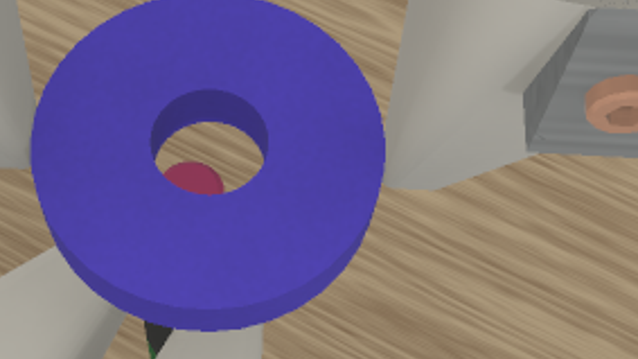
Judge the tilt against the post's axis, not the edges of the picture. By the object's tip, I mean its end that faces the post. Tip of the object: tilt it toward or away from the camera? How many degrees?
Toward, 2°
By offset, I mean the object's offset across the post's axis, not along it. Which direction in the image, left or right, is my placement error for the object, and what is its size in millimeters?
Right, 2 mm
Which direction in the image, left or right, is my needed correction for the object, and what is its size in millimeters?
Left, 2 mm
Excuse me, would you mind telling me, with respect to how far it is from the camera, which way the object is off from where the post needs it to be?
Too far from the camera
